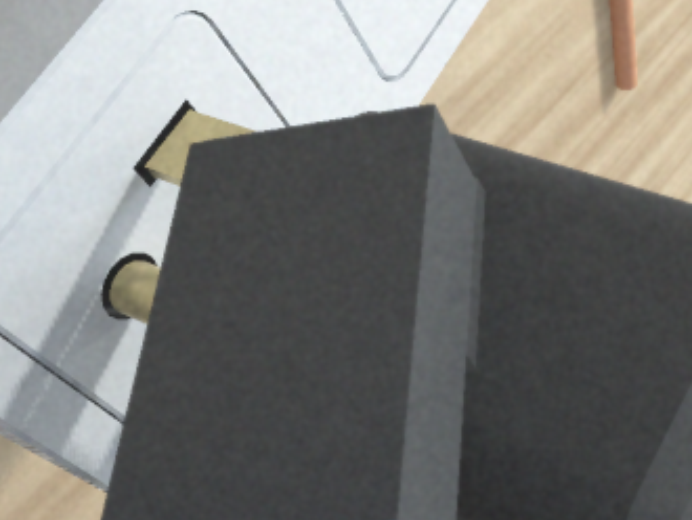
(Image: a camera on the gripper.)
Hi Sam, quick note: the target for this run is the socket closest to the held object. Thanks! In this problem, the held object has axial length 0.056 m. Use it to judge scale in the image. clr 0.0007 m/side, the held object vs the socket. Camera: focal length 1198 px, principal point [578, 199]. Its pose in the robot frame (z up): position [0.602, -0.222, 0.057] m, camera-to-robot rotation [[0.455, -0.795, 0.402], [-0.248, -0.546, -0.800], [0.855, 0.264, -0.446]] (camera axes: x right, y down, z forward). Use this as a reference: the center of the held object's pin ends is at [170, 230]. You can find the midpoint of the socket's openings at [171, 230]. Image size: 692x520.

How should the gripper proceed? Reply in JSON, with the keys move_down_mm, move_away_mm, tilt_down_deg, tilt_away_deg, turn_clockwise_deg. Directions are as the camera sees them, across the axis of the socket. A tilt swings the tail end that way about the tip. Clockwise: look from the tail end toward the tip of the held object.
{"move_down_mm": 0.0, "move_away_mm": 0.3, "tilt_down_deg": 0, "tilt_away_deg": 0, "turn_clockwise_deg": -1}
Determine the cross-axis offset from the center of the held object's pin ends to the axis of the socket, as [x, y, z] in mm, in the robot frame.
[0.1, -0.3, 0.0]
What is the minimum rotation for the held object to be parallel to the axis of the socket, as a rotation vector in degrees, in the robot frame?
[0, 0, 0]
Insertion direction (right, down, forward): [-0.86, -0.26, 0.45]
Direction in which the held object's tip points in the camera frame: [-0.85, -0.26, 0.45]
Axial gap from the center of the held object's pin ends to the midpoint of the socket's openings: 0 mm
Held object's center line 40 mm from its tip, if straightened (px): [560, 383]
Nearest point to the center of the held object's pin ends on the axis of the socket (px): [173, 231]
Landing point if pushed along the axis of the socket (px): [169, 230]
